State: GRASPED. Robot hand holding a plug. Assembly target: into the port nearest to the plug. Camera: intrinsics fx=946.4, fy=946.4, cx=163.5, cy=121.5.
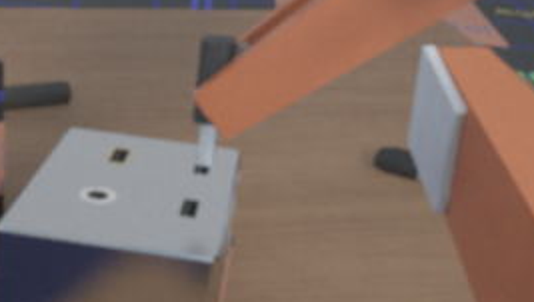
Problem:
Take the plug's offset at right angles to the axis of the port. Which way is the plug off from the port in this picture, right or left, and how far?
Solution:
Right, 3.2 mm
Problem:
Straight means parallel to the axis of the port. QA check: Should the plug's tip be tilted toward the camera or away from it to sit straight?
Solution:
The tip should be tilted 6° away from the camera.
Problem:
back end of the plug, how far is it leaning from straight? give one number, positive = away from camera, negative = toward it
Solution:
+6°
